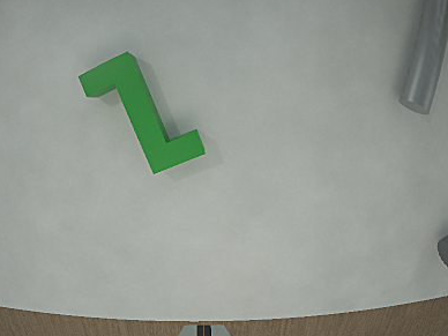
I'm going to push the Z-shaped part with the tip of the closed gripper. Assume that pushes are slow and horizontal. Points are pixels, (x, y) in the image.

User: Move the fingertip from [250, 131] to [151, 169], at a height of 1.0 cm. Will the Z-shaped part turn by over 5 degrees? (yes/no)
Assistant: yes
